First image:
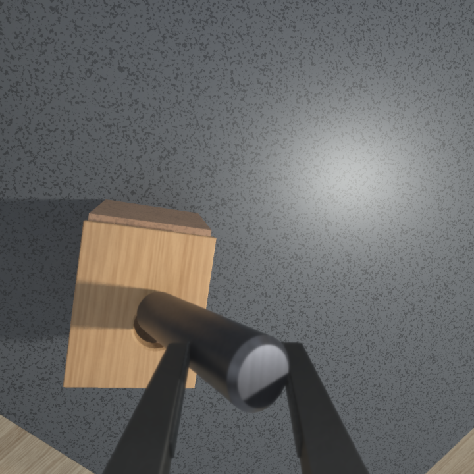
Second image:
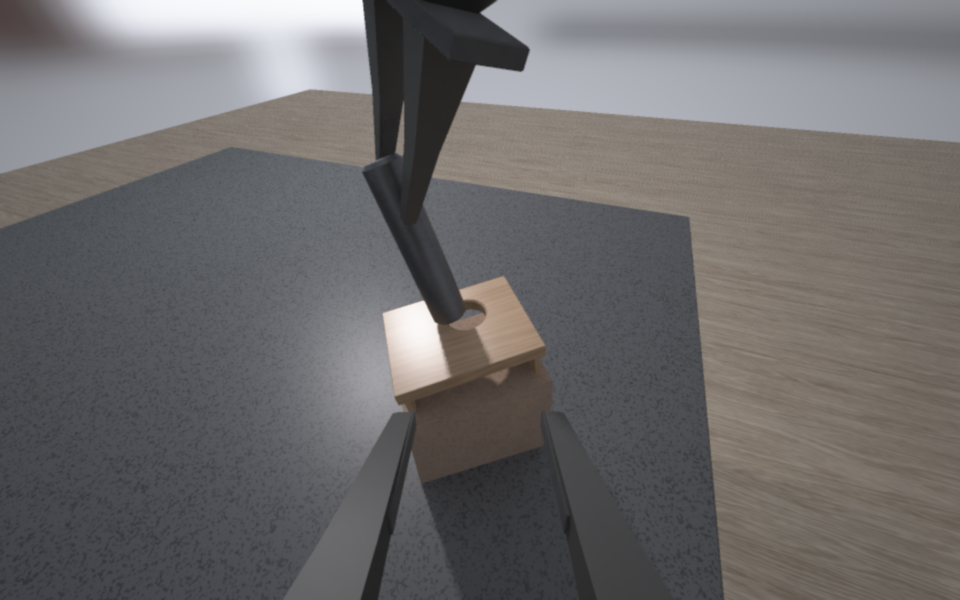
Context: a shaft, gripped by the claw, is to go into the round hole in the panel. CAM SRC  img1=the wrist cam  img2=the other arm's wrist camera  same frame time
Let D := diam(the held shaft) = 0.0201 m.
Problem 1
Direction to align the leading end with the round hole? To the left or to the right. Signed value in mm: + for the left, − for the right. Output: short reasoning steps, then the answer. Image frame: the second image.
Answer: Leading end at (451, 316), round hole at (466, 314)
Gap along the axis ≈ 3.8 mm
Pushed straight in, it lands at (452, 320)
Its miss has a component of 14.9 px to the left
Scale that way ≈ 1.73 px/mm
Offset = 14.9 / 1.73 = 8.6 mm
=> -8.6

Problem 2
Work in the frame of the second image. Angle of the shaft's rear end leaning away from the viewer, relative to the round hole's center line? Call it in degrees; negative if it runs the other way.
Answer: 15

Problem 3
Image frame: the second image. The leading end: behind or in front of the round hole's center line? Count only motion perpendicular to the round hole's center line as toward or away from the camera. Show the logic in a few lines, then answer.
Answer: The second image: leading end at (451, 316), round hole at (466, 314)
The first image: leading end at (156, 311), round hole at (157, 326)
Let g be the gap along the axis, d the offset away from the second image's camera, and s the offset to the right in the second image
s ≈ -8.6 mm
In the second image it looks 0.9 mm out along the axis: 0.72 g + 0.7 d + 0.02 s = 0.9
In the first image it looks 0.0 mm across the axis (right is positive): 0.96 d - 0.28 s = 0.0
Solving: g = 3.9 mm, d = -2.5 mm
=> In front
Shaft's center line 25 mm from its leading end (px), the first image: (175, 322)
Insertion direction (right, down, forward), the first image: [-0.25, -0.09, 0.96]
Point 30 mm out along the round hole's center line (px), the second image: (456, 274)
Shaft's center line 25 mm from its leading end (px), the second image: (434, 278)
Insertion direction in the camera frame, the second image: [0.14, 0.73, 0.67]
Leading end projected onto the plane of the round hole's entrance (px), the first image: (156, 309)

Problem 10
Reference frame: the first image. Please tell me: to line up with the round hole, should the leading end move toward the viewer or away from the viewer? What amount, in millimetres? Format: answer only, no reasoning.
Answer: 8.9 mm away
